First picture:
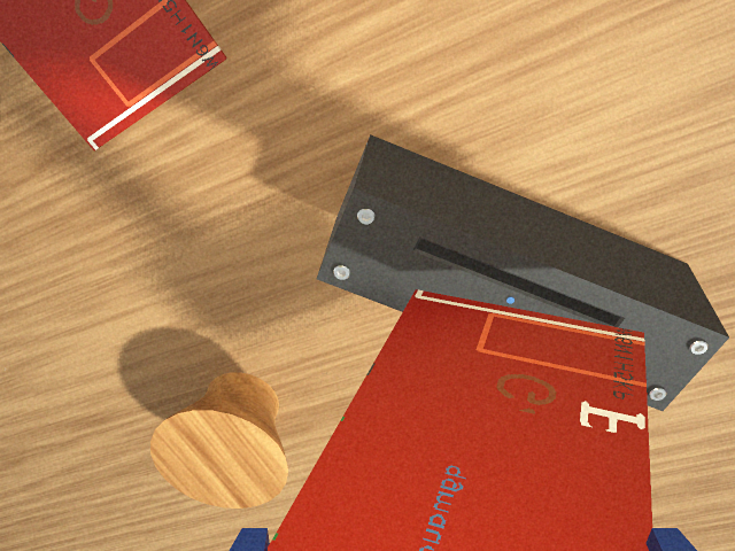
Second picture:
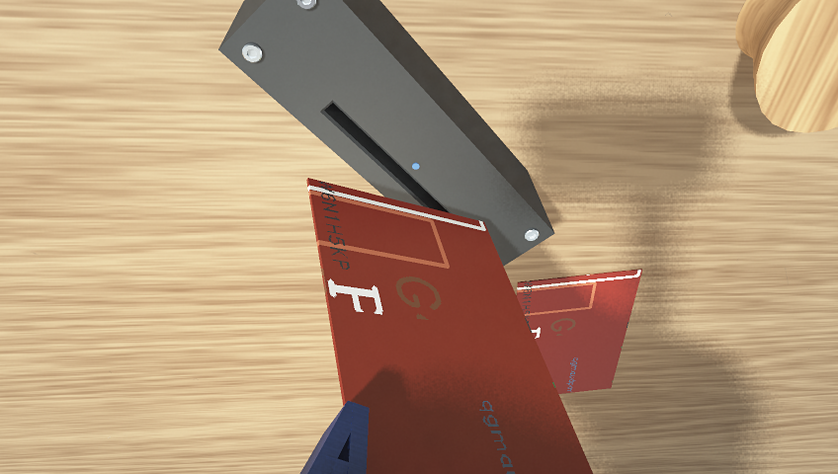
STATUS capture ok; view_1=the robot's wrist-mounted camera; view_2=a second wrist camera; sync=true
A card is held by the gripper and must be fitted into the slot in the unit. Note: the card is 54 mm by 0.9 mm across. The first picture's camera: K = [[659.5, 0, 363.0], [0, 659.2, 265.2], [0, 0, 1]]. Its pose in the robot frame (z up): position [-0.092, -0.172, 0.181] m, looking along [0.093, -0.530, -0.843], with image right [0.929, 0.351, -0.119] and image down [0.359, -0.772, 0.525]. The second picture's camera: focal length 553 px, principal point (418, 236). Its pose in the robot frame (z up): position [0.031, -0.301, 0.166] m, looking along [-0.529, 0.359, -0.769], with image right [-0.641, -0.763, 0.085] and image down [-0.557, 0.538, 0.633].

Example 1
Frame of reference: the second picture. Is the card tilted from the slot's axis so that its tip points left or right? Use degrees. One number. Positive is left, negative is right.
8
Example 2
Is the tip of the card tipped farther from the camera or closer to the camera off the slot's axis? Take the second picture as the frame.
closer
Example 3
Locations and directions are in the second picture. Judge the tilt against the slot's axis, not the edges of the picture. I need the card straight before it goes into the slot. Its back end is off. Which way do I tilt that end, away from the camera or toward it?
Toward the camera.
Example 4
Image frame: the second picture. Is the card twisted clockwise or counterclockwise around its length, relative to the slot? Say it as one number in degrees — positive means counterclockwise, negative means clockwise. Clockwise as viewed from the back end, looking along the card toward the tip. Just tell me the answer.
21
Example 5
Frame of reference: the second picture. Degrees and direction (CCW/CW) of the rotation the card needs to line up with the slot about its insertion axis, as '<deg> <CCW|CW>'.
21 CW
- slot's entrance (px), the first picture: (519, 284)
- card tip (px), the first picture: (524, 311)
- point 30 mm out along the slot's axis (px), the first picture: (530, 360)
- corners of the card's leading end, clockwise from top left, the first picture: (421, 290), (637, 330), (636, 334), (421, 293)
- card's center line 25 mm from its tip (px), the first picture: (508, 370)
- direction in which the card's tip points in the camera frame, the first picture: [0.33, -0.44, 0.84]
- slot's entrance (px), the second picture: (401, 176)
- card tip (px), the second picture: (403, 202)
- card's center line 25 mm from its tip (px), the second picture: (427, 277)
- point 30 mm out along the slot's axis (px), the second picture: (409, 245)
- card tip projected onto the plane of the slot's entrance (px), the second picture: (401, 177)
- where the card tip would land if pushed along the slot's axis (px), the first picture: (520, 283)
